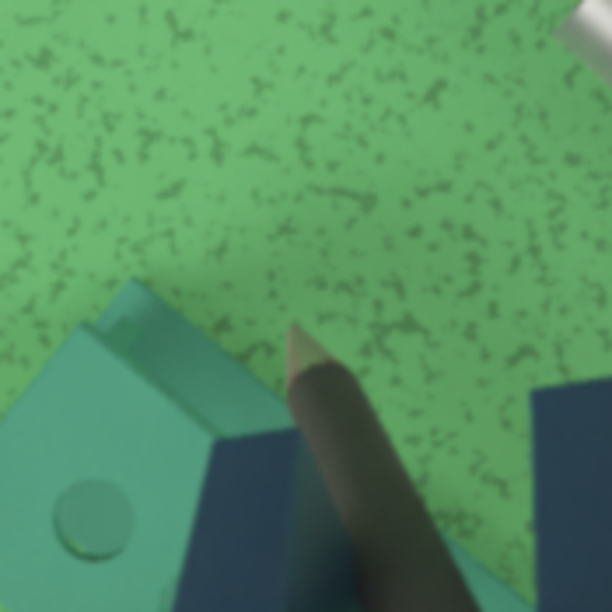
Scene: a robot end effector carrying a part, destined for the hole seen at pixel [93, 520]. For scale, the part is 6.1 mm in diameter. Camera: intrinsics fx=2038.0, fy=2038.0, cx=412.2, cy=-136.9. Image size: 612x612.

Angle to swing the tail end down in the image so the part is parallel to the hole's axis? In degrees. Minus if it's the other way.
-1
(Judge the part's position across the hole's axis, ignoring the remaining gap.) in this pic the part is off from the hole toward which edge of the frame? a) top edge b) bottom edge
a
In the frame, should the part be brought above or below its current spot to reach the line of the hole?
Below
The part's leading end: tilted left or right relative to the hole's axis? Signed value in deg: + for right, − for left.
-12
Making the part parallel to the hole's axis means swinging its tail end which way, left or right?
Left
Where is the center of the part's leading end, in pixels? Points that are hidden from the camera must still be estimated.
(294, 329)
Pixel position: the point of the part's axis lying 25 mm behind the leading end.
(324, 397)
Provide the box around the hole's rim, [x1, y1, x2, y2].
[52, 478, 134, 562]
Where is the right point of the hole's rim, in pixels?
(134, 521)
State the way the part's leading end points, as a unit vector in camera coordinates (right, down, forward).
[-0.15, 0.01, 0.99]
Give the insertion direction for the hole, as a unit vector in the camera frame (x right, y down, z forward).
[0.06, 0.03, 1.00]
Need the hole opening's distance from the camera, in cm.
20.9 cm
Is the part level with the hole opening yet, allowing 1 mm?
No
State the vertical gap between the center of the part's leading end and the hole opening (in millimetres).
9.2
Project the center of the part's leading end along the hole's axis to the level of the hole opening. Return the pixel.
(305, 310)
